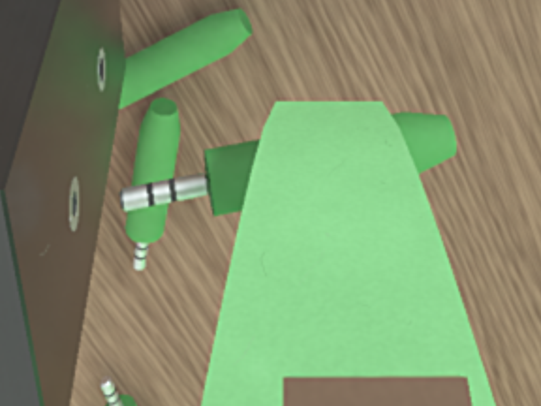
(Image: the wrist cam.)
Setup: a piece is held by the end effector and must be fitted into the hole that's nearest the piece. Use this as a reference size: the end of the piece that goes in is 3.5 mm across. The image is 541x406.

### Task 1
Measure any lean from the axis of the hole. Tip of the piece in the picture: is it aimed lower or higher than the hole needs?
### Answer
lower
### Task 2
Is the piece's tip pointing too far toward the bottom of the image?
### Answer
Yes
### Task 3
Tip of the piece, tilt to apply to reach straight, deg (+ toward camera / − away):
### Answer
-6°
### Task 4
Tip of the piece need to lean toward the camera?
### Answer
No
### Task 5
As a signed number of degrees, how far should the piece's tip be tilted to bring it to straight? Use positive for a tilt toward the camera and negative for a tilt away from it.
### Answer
-6°
